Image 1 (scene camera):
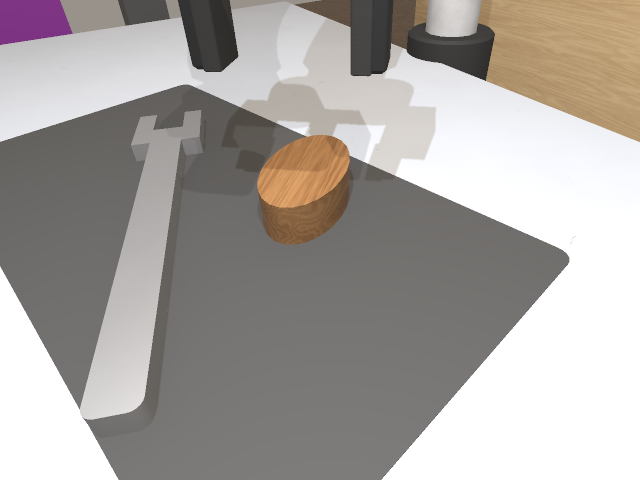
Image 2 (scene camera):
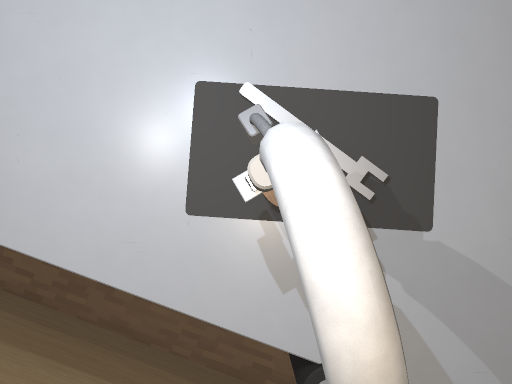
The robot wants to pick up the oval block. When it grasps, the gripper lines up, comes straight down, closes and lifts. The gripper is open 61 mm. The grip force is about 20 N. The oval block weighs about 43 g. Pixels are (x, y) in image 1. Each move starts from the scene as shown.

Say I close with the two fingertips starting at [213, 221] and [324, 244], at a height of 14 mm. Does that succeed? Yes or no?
No

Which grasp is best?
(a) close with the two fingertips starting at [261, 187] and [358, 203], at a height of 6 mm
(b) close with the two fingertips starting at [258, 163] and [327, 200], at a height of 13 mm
(a)

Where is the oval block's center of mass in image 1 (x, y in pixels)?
[306, 184]

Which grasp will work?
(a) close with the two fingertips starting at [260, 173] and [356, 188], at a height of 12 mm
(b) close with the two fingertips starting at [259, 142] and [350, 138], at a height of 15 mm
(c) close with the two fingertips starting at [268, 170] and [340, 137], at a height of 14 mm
(a)

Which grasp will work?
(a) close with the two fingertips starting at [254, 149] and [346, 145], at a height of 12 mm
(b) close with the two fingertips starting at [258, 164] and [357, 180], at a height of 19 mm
(b)

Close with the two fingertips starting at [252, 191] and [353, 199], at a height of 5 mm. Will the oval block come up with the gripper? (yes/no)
yes

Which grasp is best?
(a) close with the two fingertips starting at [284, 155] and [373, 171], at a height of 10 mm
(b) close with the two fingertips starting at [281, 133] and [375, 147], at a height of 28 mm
(a)

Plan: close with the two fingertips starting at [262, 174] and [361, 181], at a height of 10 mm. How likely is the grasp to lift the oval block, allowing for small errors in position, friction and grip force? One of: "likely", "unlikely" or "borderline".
likely
